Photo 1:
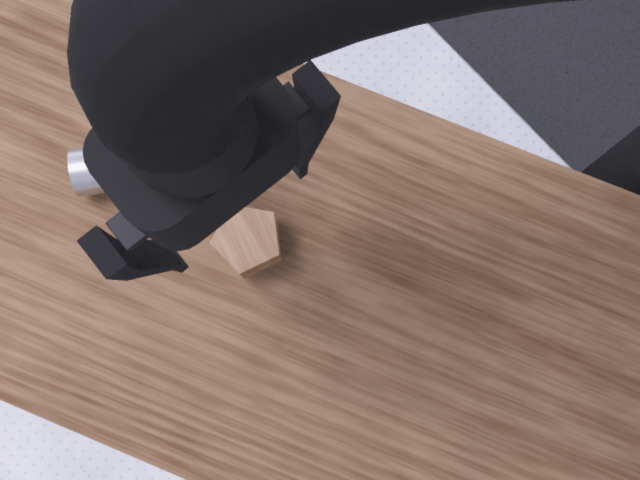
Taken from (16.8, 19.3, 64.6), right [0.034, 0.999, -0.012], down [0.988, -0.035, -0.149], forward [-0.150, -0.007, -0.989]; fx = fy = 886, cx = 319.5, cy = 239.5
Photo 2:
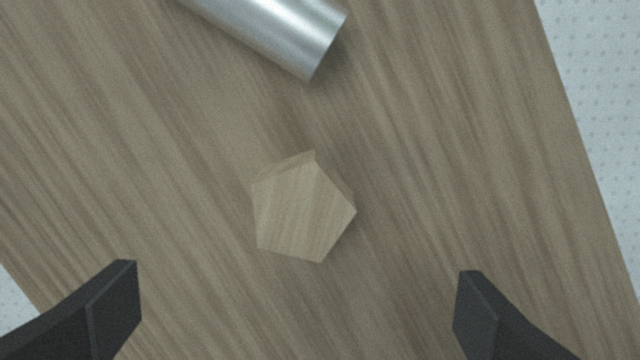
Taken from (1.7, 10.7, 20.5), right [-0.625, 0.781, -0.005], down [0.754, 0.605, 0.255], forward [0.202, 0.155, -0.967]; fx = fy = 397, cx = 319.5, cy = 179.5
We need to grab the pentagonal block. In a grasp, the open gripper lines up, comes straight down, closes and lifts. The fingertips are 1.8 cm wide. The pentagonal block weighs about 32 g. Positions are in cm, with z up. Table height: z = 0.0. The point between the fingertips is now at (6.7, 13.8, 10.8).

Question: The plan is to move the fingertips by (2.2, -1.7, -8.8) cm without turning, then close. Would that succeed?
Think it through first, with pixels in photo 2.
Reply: Open fingertips: (165, 208) and (341, 214)
Their height above the table: 1.9 cm
Way in: a finger hits the pentagonal block at (342, 231).
Answer: No.
